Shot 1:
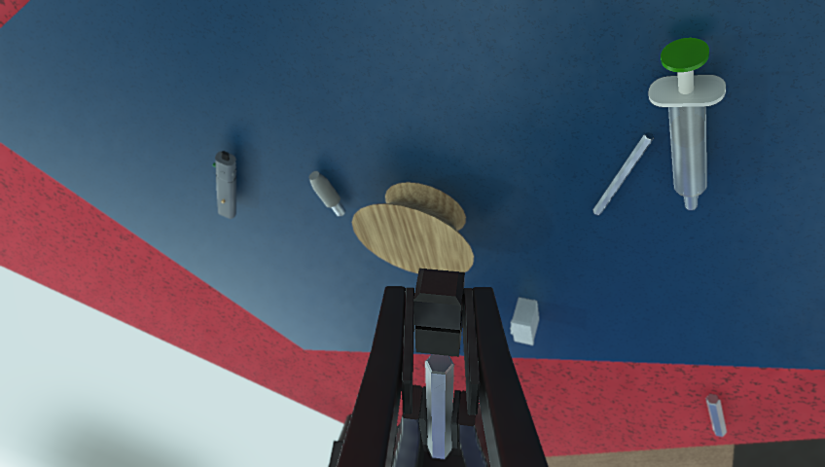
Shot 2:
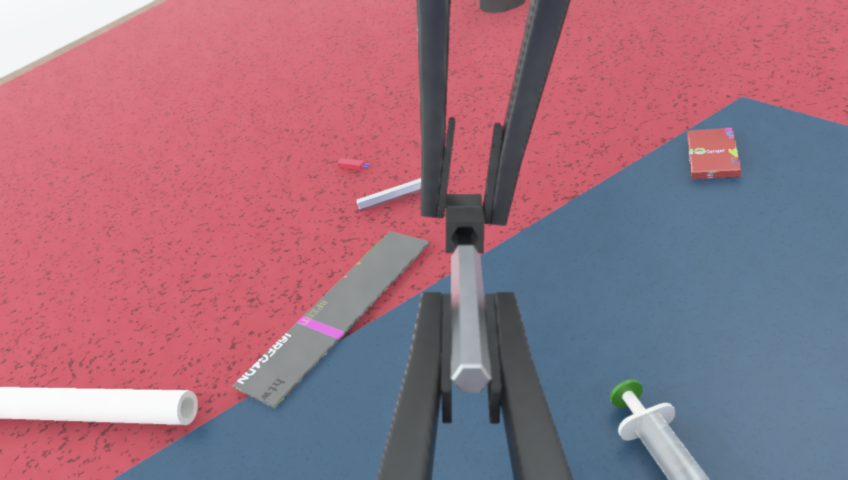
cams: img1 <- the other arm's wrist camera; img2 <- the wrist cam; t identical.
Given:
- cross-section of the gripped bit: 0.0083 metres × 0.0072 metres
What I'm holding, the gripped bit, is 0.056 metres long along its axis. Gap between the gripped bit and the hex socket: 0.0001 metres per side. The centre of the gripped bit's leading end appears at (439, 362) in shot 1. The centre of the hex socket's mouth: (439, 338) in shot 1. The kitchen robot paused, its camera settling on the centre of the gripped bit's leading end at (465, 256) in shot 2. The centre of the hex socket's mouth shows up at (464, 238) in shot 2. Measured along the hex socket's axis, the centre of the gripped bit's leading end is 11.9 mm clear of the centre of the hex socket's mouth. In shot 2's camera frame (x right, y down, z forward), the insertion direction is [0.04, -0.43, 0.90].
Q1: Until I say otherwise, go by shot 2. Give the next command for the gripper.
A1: It's lined up and straight, so guide it straight in.
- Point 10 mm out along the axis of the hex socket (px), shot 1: (439, 358)
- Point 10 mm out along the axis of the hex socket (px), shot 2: (465, 253)
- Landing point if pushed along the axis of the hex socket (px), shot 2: (464, 238)
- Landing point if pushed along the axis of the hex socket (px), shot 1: (439, 338)
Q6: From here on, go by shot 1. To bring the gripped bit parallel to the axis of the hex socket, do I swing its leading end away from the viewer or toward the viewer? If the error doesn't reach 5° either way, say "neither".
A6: neither
